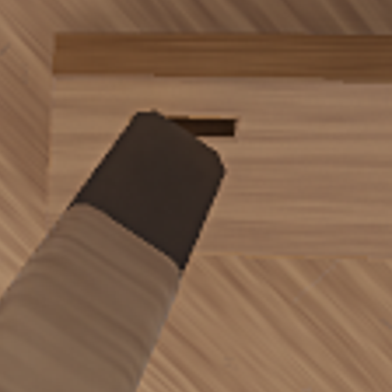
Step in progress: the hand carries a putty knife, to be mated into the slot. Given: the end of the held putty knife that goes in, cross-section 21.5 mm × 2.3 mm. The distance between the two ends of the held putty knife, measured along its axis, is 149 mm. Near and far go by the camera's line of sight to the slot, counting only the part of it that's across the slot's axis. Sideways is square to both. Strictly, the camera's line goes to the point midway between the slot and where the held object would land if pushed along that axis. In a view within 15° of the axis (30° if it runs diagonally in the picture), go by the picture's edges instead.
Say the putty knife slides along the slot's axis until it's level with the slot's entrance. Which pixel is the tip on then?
[178, 109]
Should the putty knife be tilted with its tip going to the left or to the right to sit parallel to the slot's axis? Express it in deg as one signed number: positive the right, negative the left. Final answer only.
-15
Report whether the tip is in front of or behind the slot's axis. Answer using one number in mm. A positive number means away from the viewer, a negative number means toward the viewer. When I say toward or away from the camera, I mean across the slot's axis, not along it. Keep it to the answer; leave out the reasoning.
-4.5
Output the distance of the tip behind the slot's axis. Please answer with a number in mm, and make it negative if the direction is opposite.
-4.5
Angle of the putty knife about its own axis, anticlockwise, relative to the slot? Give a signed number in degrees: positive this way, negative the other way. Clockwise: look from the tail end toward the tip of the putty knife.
-28
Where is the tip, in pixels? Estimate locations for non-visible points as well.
[185, 133]
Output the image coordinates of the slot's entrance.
[183, 128]
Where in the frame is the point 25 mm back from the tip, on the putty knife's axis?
[161, 175]
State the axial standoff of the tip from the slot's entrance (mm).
16.5
